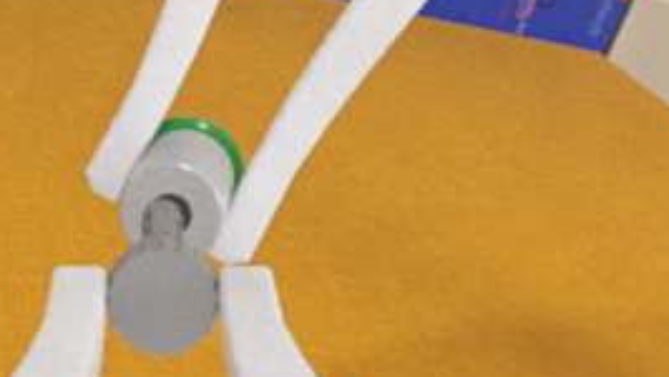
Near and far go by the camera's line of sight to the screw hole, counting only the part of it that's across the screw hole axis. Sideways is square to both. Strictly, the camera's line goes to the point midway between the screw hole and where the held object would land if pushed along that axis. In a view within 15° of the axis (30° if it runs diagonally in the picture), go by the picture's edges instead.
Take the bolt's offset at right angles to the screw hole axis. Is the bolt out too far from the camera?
Yes

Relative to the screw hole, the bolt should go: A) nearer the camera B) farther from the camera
A

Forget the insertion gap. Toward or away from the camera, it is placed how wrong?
Too far away from the camera

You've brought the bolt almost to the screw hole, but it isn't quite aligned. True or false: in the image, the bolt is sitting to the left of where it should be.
True

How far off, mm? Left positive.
1.0 mm

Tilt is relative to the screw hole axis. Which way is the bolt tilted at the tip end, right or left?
Left

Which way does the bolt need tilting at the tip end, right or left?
Right
